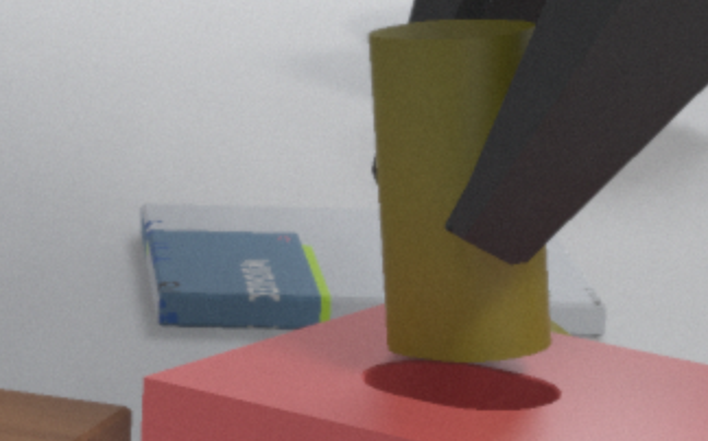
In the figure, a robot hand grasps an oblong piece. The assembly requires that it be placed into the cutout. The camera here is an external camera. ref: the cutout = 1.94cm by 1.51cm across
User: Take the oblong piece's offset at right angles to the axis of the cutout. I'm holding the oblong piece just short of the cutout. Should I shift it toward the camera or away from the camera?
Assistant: I should shift it toward the camera.

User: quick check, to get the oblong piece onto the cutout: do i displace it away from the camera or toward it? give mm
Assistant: toward the camera, 7.8 mm

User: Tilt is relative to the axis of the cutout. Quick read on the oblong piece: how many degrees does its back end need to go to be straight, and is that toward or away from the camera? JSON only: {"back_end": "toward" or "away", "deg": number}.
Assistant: {"back_end": "toward", "deg": 1.9}

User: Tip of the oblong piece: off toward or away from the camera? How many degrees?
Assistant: Toward, 1.9°

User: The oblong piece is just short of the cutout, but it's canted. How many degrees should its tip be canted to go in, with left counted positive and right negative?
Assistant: +7.0°
